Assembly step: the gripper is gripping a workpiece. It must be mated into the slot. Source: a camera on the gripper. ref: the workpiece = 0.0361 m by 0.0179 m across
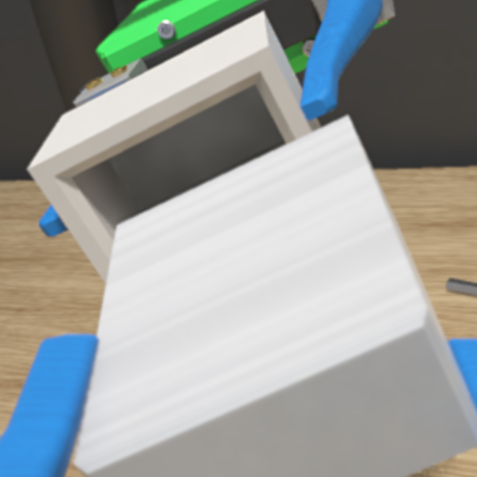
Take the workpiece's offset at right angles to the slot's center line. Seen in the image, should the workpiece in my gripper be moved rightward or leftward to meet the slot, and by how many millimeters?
Leftward, 11.6 mm
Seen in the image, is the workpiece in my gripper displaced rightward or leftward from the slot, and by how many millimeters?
Rightward, 11.6 mm
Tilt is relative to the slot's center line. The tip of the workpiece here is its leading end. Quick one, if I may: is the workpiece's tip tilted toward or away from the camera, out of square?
Toward
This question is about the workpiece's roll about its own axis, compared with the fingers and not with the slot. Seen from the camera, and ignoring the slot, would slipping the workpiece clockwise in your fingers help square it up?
Yes
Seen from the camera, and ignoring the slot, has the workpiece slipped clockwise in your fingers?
No
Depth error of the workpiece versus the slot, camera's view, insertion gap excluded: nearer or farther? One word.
nearer
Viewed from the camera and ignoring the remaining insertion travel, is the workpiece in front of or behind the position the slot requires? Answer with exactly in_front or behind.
in_front
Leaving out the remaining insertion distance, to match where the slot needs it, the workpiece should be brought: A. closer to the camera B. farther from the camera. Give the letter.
B
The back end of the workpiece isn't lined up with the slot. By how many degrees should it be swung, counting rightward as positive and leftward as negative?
-2°
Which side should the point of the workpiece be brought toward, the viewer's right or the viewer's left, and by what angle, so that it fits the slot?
The viewer's right, 2°
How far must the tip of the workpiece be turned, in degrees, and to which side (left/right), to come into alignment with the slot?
2 degrees, right
